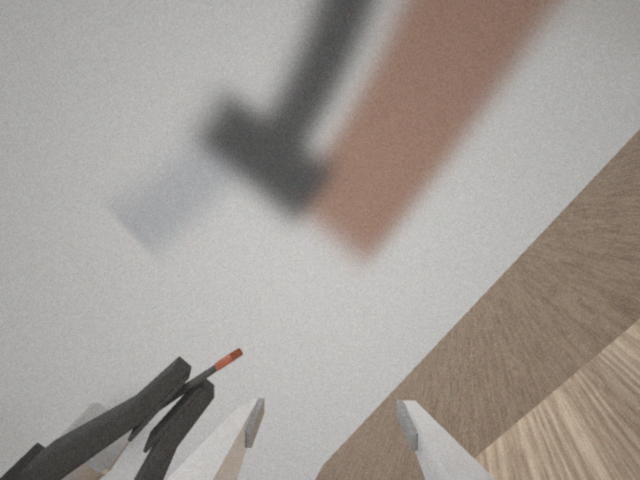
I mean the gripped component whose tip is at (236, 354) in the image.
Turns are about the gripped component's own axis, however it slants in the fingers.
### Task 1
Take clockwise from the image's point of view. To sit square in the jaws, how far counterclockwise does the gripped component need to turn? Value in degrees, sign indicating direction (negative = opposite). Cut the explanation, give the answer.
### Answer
+23
